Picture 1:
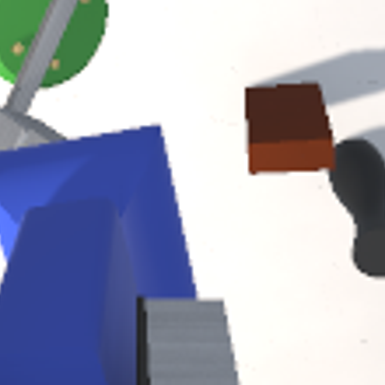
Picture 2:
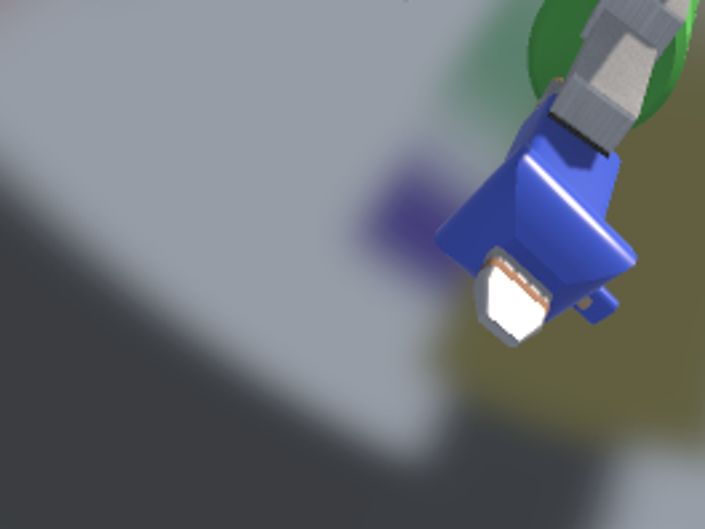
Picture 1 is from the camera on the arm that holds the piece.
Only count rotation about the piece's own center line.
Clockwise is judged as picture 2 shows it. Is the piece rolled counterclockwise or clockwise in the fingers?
clockwise
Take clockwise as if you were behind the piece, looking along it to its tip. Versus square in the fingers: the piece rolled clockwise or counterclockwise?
counterclockwise
